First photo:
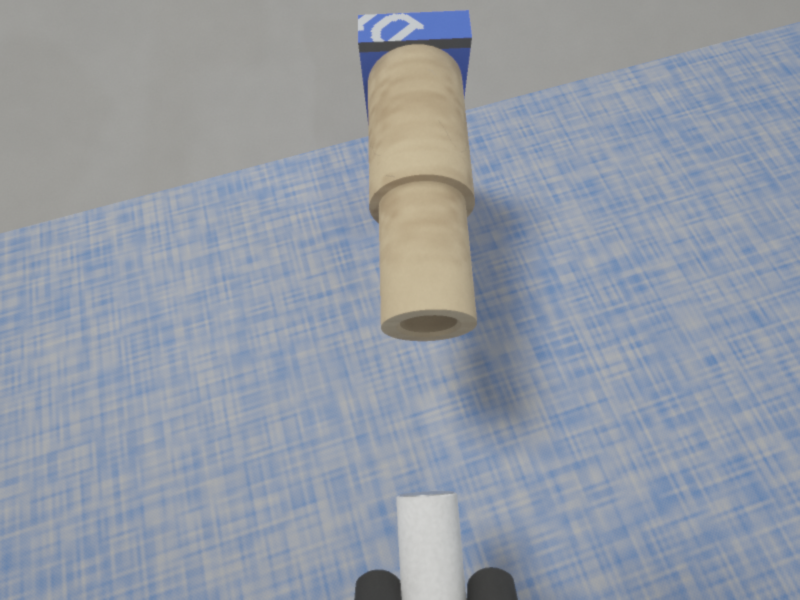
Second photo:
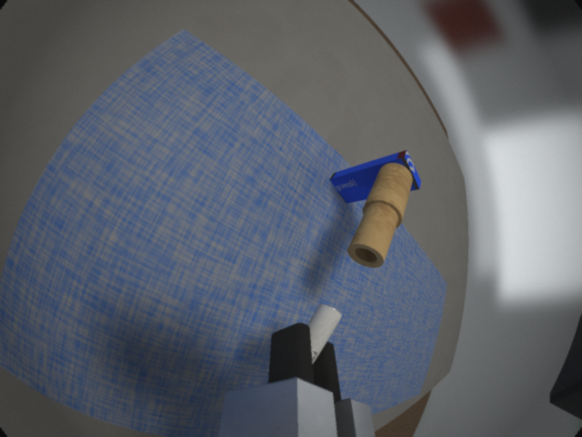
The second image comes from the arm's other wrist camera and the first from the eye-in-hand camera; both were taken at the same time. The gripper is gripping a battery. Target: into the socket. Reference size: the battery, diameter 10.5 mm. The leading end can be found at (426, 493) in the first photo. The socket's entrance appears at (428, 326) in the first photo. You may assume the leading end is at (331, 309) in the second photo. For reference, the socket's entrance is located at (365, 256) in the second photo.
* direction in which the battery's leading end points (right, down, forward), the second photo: [0.54, -0.73, 0.43]
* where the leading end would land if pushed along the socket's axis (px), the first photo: (418, 331)
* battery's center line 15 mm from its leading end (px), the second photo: (312, 340)
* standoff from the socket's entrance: 29.3 mm
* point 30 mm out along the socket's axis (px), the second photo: (337, 314)
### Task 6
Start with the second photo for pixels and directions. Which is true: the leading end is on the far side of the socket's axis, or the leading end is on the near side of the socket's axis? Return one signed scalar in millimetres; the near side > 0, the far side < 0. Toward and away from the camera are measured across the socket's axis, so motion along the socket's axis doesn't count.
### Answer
-0.3
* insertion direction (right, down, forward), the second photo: [0.51, -0.71, 0.49]
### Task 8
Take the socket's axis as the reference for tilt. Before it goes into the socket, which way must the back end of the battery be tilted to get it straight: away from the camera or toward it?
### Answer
The back end must be tilted 3° toward the camera.
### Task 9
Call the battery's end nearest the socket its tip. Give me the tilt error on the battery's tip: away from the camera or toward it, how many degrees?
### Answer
Toward the camera, 3°
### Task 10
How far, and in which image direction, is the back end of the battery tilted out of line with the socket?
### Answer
2° to the left
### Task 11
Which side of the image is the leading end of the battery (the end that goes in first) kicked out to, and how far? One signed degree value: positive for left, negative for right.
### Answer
-2°
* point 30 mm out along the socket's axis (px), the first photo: (438, 496)
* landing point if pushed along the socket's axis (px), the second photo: (358, 253)
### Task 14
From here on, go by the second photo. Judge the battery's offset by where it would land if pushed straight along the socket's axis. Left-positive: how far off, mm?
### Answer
3.2 mm
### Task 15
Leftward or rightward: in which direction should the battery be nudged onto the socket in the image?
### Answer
Rightward
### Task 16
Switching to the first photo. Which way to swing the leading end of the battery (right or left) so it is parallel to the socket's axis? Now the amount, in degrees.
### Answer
right, 1 degree
